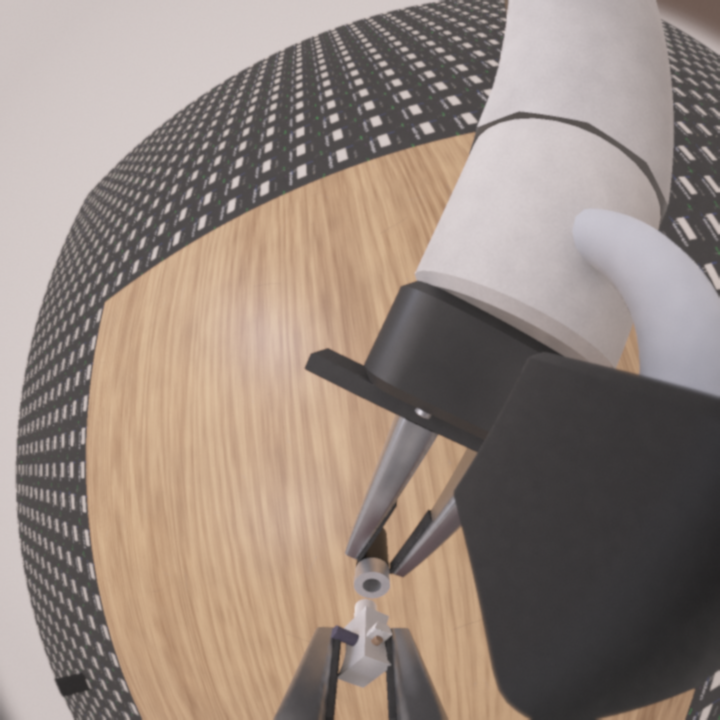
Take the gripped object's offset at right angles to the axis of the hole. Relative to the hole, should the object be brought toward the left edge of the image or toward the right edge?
It should be brought toward the right edge.
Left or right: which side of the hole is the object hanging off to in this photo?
left
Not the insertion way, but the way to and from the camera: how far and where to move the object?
3.6 mm farther from the camera
